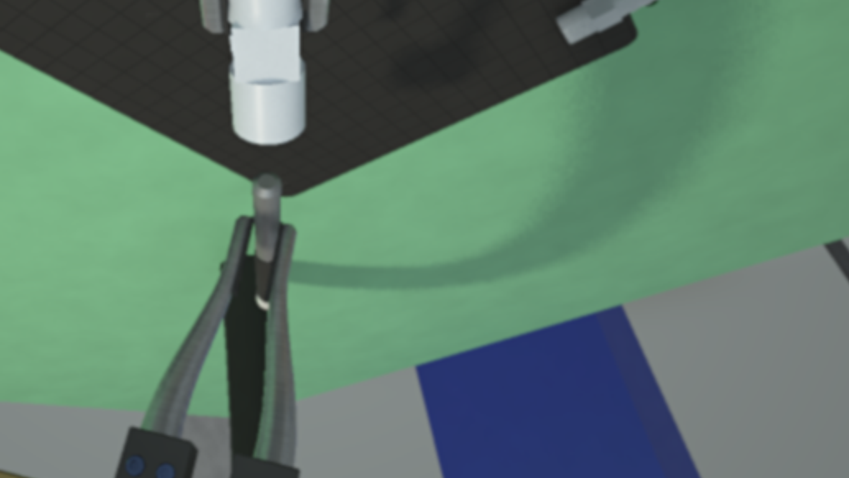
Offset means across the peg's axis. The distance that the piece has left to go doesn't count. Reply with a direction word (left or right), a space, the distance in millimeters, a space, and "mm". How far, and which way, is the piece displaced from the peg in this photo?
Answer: right 1 mm
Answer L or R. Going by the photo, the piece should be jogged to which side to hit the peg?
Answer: L
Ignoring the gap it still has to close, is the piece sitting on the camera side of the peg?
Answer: No
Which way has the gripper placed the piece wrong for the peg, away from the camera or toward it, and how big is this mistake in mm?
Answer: Away from the camera, 2 mm.
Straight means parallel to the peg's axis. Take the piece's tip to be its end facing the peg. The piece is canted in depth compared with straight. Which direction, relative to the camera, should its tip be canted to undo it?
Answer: Away from the camera
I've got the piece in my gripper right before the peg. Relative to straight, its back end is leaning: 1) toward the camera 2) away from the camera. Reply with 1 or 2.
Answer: 2
